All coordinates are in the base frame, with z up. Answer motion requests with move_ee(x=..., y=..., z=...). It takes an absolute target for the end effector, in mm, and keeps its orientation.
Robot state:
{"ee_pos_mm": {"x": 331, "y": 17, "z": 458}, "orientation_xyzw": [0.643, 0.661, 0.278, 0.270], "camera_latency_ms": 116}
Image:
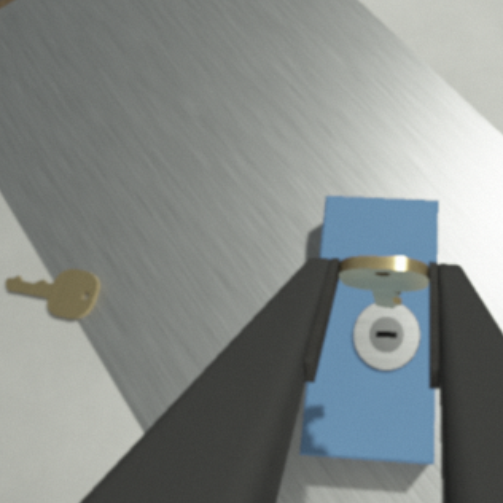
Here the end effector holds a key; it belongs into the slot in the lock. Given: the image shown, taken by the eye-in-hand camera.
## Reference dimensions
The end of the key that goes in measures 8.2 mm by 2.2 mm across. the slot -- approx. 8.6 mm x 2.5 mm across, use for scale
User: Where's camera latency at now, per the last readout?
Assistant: 116 ms

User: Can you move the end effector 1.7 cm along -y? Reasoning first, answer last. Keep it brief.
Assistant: Now at {"x": 331, "y": 17, "z": 458}
Move by {"x": 0, "y": -17, "z": 0}
x: 331 + 0 = 331
y: 17 - 17 = 0
z: 458 + 0 = 458
Answer: move_ee(x=331, y=0, z=458)
